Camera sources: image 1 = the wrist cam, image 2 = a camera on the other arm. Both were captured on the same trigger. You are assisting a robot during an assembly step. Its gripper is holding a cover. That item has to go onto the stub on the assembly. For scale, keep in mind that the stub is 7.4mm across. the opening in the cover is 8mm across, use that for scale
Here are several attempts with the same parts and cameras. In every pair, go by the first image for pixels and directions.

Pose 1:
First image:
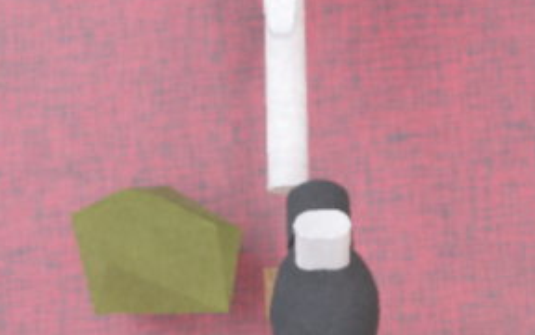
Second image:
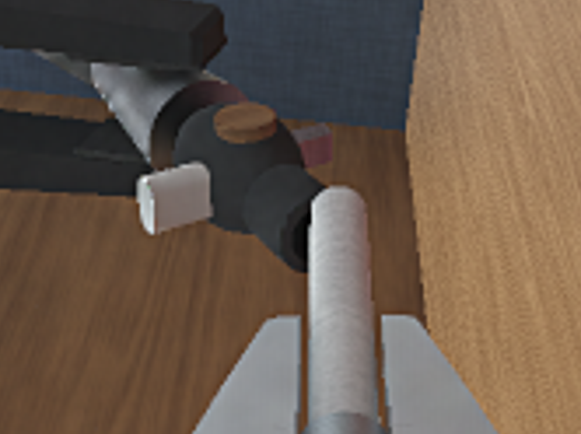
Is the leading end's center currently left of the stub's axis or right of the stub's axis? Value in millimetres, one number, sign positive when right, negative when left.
5.2
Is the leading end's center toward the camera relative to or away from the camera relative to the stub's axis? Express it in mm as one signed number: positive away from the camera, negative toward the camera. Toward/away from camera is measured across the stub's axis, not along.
-3.0
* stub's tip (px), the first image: [288, 189]
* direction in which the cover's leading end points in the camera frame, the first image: [-0.05, -0.79, 0.61]
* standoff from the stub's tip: 2.9 mm

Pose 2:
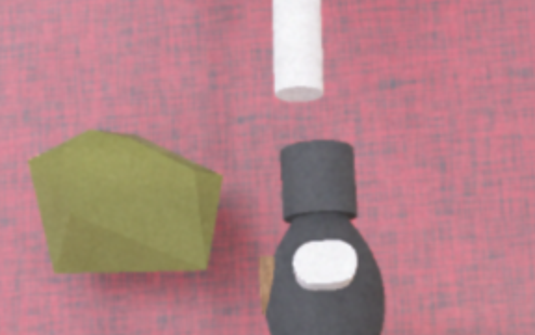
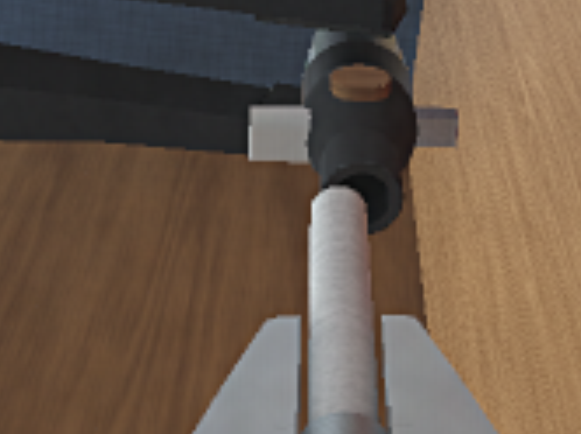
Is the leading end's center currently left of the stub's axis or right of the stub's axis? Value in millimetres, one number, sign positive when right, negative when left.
2.5
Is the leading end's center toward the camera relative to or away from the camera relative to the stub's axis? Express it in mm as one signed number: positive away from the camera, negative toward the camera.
3.5
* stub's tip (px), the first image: [299, 93]
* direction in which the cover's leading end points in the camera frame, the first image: [-0.05, -0.99, 0.13]
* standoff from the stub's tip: 7.9 mm

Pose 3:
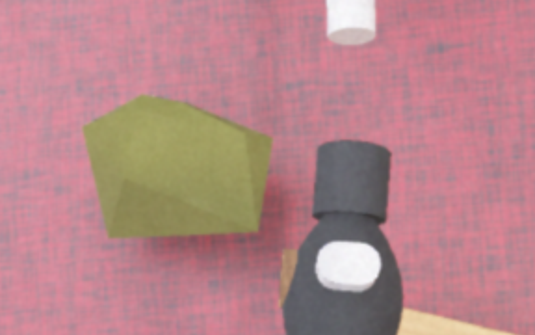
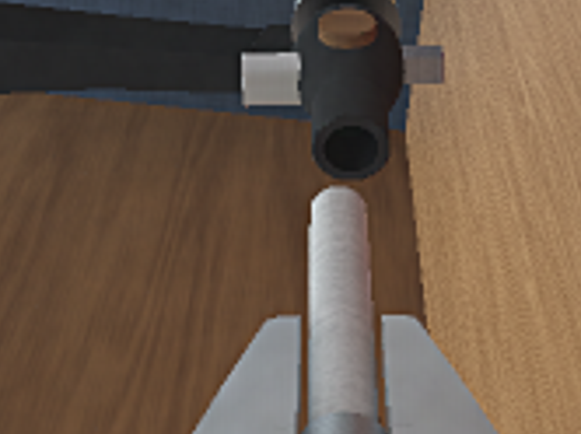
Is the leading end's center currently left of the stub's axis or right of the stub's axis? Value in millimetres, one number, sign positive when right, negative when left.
-0.2
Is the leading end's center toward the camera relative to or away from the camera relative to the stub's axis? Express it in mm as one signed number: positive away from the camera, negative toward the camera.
2.0
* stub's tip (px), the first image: [352, 36]
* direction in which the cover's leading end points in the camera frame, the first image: [0.08, -0.99, 0.13]
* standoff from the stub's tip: 17.7 mm

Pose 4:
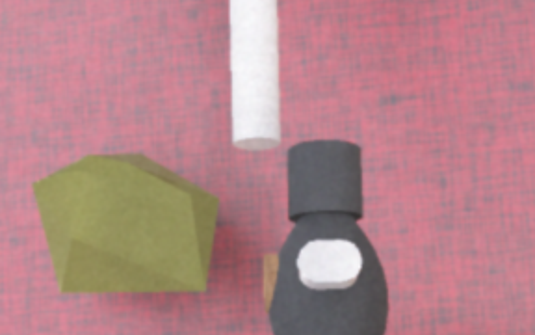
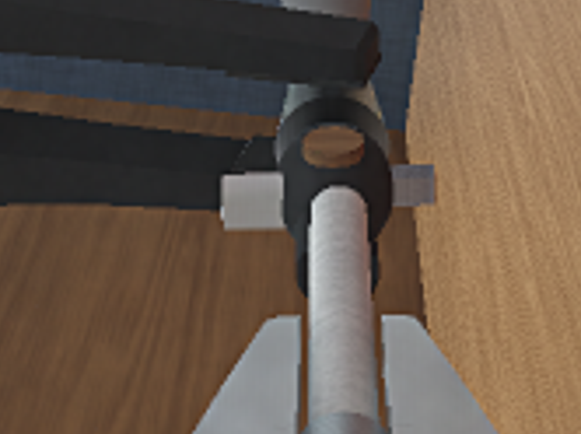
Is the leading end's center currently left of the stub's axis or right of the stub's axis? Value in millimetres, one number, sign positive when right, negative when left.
10.5
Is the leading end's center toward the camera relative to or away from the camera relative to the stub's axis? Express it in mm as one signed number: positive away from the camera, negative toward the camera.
-0.5
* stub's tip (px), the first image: [256, 143]
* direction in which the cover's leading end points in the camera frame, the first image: [-0.03, -0.99, 0.13]
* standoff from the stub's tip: 1.3 mm

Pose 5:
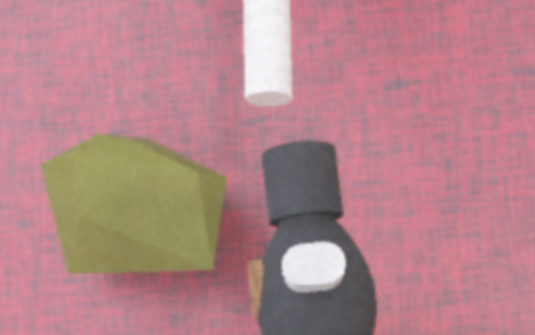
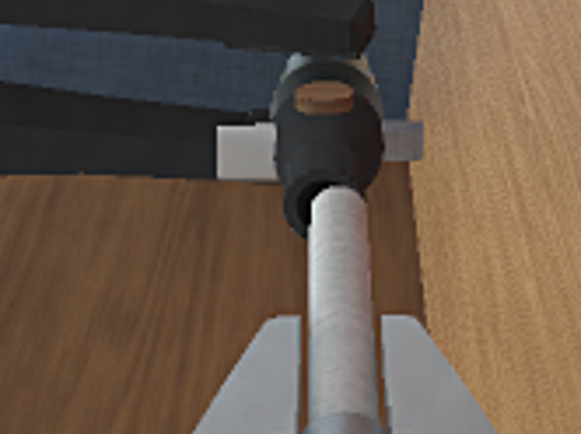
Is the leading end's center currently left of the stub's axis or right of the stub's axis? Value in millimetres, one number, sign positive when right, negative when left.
4.4
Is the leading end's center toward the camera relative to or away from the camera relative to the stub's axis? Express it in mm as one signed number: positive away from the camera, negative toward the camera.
-2.1
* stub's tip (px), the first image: [268, 98]
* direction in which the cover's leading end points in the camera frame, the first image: [-0.12, -0.99, 0.12]
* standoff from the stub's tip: 9.2 mm

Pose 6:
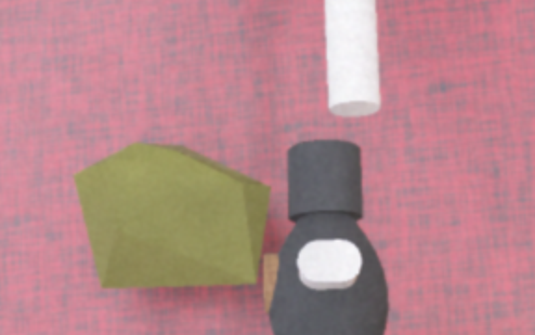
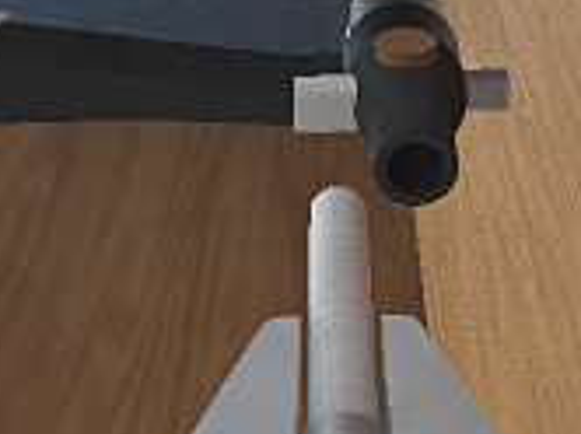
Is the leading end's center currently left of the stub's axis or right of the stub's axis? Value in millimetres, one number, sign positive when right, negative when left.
-4.9
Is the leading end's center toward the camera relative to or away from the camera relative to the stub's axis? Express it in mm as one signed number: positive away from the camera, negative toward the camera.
10.4
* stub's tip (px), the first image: [354, 108]
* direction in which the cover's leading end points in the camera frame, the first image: [-0.03, -0.99, 0.13]
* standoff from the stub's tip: 3.0 mm
